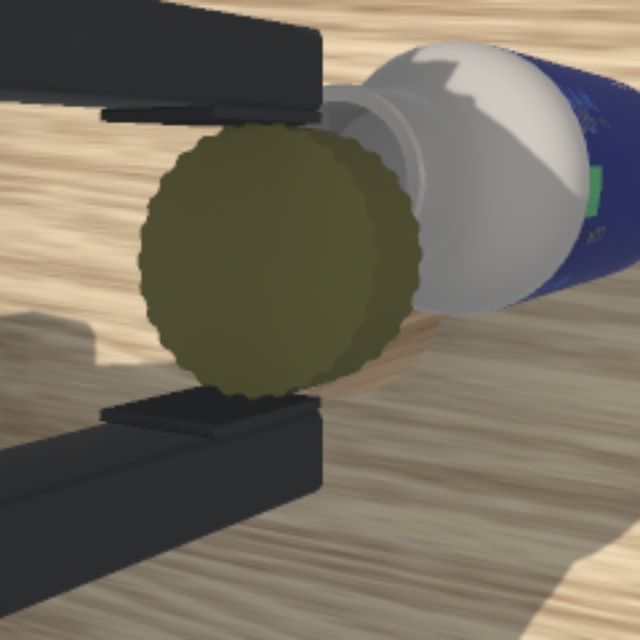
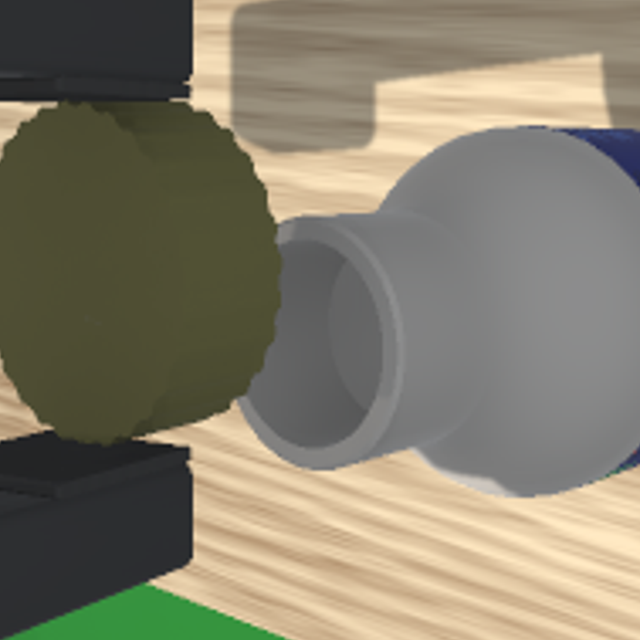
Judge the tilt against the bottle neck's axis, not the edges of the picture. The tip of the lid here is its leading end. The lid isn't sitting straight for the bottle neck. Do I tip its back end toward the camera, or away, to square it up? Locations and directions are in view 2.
Toward
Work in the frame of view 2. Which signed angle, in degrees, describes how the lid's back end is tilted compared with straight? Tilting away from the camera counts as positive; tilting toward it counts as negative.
+1.7°
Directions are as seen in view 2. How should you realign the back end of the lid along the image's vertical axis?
Tilt it up
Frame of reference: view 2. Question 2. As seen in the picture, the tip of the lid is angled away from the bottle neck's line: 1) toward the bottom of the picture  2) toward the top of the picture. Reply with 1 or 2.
2
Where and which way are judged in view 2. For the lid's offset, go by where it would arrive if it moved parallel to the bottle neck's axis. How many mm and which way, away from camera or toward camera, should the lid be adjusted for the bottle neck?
3.6 mm toward the camera.
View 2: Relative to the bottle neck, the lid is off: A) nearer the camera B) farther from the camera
B
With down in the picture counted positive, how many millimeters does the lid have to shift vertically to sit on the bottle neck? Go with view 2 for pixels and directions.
11.2 mm
